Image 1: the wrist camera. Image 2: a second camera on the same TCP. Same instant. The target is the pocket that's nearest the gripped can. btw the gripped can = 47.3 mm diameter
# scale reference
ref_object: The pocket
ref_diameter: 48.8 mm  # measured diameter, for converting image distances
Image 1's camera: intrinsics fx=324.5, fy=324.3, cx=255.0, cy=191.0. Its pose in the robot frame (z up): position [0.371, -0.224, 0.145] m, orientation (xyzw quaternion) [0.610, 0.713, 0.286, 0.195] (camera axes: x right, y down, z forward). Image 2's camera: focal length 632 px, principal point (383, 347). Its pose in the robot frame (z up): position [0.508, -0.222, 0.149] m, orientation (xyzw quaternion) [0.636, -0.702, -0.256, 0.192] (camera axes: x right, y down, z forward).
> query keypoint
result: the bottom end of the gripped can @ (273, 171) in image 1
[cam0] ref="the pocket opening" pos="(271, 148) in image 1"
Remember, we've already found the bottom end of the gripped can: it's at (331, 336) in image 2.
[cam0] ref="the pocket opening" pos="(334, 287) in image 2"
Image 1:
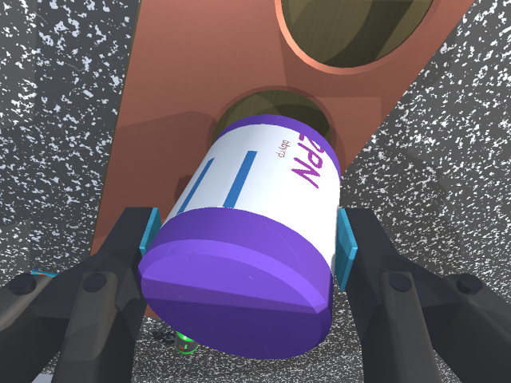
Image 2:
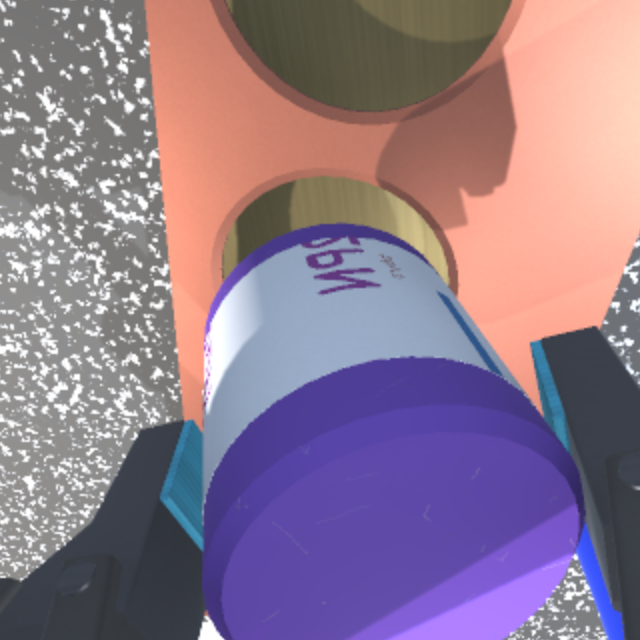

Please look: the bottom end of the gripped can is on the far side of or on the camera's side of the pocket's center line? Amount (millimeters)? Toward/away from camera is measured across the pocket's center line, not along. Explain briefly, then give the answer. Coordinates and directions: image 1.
Image 1: leading end at (273, 171), pocket at (271, 148)
Image 2: leading end at (331, 336), pocket at (334, 287)
Let g be the gap along the axis, d the offset away from image 1's camera, and s the offset to the right in image 1
s ≈ -0.9 mm
In image 1 it looks 8.2 mm out along the axis: 0.55 g + 0.83 d + 0.01 s = 8.2
In image 2 it looks 9.4 mm out along the axis: 0.54 g - 0.63 d + 0.56 s = 9.4
Solving: g = 16.9 mm, d = -1.3 mm
Answer: Camera's side, 1.3 mm
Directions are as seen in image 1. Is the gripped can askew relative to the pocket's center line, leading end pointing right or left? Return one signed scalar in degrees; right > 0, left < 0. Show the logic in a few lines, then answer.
Leading end at (273, 171)
50 mm back along its center line: (236, 288)
If it were straight, that would be at (296, 292)
The difference has a component of 59.1 px left
At about 4.0 px/mm, that's 59.1 / 4.0 = 14.8 mm
Its back end leans asin(14.8 / 50) = 17° that way, so its leading end points right
Answer: 17
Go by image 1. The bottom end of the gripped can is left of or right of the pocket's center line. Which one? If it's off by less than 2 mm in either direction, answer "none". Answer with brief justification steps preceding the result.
Leading end at (273, 171), pocket at (271, 148)
Gap along the axis ≈ 16.9 mm
Pushed straight in, it lands at (269, 146)
Its miss has a component of 2.2 px left
Scale that way ≈ 2.48 px/mm
Offset = 2.2 / 2.48 = 0.9 mm
Answer: none
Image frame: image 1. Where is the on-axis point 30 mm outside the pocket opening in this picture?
(281, 197)
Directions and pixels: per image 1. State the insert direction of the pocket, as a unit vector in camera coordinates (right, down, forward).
[-0.07, -0.65, 0.76]
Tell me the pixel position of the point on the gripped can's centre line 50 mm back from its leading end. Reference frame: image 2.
(395, 531)
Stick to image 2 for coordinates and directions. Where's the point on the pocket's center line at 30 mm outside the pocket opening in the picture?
(314, 377)
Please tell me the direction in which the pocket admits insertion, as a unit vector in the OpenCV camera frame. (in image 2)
[0.06, -0.60, 0.79]
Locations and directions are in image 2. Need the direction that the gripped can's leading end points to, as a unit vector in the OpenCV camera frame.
[-0.23, -0.51, 0.83]
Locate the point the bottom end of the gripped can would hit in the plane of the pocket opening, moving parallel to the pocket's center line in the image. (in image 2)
(341, 290)
